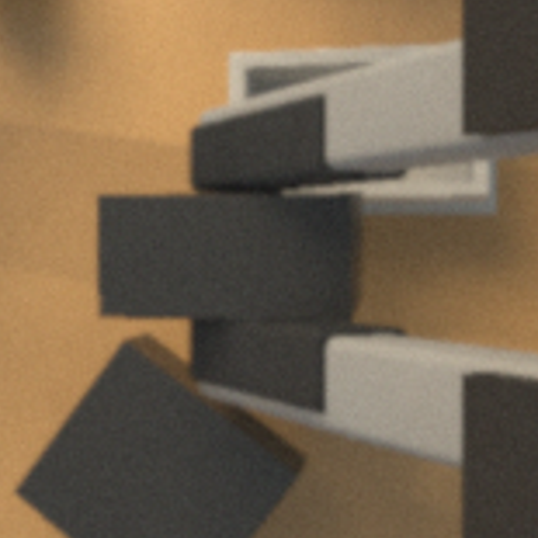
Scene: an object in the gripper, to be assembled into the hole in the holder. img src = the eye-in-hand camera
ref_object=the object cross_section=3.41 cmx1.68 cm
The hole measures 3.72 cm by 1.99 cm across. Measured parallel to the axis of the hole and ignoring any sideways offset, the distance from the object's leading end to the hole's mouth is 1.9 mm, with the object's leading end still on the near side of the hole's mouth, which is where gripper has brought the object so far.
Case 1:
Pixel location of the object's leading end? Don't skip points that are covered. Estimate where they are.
(258, 243)

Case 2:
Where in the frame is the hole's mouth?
(355, 122)

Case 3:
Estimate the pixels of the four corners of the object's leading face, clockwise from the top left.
(158, 193), (362, 191), (363, 294), (159, 292)

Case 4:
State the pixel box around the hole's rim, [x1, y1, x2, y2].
[244, 58, 473, 184]

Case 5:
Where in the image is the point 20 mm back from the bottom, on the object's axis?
(240, 249)

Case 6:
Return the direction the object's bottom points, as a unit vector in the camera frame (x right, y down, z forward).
[0.23, -0.04, 0.97]

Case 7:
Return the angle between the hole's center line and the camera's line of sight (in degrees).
7.4

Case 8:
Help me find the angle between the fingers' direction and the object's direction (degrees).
36.1

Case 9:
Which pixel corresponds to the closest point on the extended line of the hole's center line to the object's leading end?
(355, 121)

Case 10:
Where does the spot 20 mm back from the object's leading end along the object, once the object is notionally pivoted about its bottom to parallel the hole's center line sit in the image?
(239, 241)

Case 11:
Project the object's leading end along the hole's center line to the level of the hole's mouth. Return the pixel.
(260, 243)

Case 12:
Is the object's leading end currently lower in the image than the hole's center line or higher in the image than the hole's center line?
Lower

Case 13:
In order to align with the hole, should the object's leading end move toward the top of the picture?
Yes

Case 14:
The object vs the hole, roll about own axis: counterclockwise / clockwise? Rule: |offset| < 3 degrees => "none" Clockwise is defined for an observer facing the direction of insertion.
none

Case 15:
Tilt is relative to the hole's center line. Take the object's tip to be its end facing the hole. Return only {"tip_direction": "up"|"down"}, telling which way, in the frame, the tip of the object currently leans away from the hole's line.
{"tip_direction": "up"}

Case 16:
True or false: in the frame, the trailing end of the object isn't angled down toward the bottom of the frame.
False
